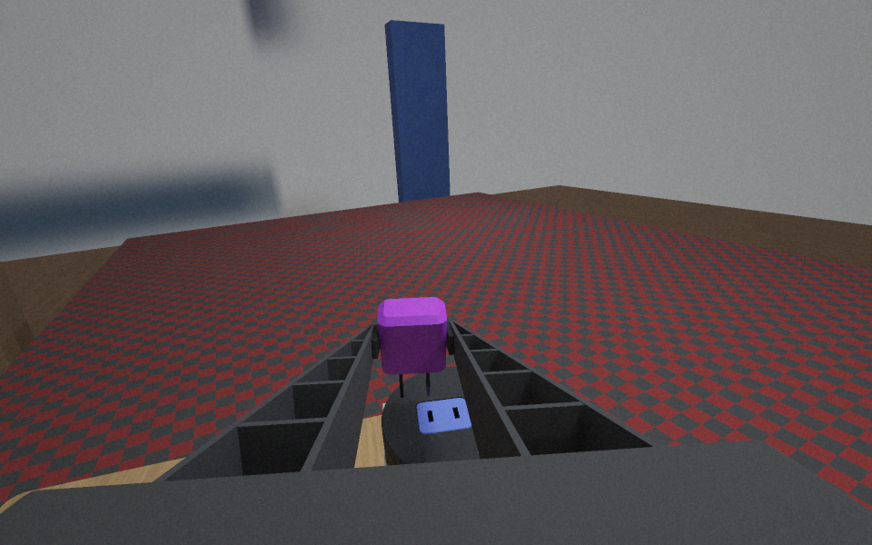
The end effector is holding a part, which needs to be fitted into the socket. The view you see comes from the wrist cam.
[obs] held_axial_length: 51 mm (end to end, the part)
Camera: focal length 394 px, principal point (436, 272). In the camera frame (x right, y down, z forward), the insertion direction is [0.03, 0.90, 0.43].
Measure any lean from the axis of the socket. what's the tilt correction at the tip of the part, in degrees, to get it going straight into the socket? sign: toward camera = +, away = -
+4.4°
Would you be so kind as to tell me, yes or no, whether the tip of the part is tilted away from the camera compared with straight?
Yes
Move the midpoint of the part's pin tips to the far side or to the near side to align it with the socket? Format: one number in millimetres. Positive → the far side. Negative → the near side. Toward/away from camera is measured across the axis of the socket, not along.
-5
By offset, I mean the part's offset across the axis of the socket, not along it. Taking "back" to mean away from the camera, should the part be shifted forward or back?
forward
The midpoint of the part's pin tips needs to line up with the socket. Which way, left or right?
right
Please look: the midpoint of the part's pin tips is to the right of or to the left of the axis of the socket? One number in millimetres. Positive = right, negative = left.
-13
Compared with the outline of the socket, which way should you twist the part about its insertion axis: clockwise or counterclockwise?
Twist it counterclockwise.
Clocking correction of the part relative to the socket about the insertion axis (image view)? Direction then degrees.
CCW 4.0 deg
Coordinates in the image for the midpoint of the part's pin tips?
(415, 392)
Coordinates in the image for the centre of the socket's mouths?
(443, 414)
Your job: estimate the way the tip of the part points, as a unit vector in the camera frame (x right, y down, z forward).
[0.00, 0.87, 0.50]
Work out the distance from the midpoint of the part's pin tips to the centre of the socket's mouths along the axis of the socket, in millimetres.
10
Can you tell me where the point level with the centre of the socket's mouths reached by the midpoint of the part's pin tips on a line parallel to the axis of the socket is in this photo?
(416, 407)
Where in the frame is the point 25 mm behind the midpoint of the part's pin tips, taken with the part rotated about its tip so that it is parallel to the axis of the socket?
(412, 350)
